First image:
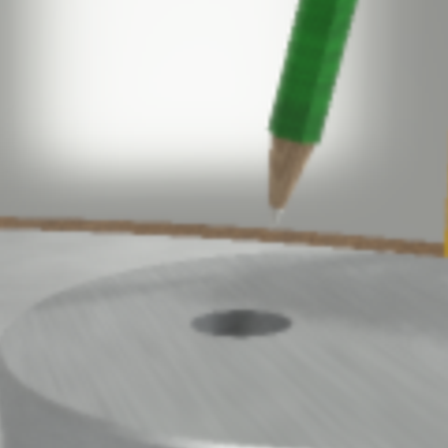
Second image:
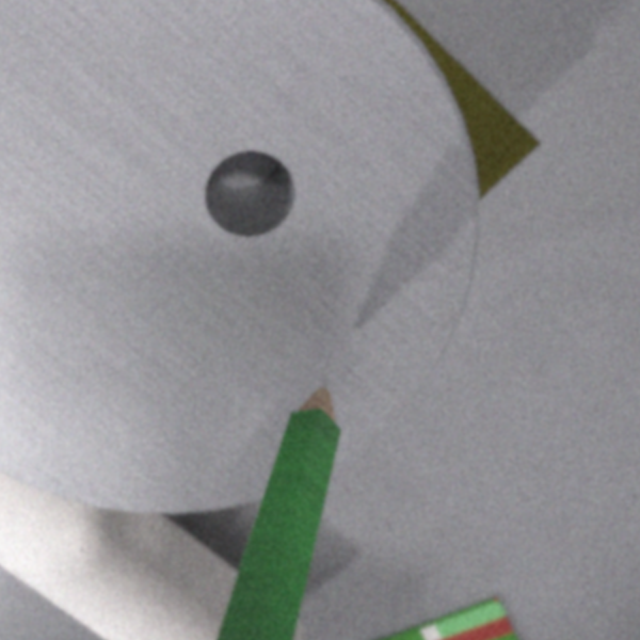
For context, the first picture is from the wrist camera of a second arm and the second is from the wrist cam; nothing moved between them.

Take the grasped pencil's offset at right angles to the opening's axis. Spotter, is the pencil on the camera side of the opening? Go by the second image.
No
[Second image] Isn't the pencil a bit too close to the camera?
No
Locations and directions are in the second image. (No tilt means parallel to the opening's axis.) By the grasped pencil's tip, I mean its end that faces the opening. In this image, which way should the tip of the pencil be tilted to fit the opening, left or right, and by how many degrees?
Left, 14 degrees
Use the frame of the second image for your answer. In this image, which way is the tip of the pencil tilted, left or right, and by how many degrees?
Right, 14 degrees
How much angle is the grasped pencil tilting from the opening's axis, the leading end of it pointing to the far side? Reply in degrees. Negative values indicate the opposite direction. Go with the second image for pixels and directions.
5
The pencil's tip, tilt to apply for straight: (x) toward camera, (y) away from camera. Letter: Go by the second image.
x
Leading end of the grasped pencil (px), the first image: (271, 229)
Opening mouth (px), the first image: (241, 323)
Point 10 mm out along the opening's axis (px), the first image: (241, 253)
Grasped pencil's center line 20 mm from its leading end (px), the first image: (298, 115)
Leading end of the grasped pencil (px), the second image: (325, 383)
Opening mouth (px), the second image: (249, 194)
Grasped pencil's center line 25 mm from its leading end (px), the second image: (303, 462)
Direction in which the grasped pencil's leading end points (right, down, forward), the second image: [0.29, -0.37, 0.88]
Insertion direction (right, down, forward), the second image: [0.05, -0.40, 0.92]
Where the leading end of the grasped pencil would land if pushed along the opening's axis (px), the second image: (319, 362)
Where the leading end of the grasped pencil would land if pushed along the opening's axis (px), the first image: (270, 273)
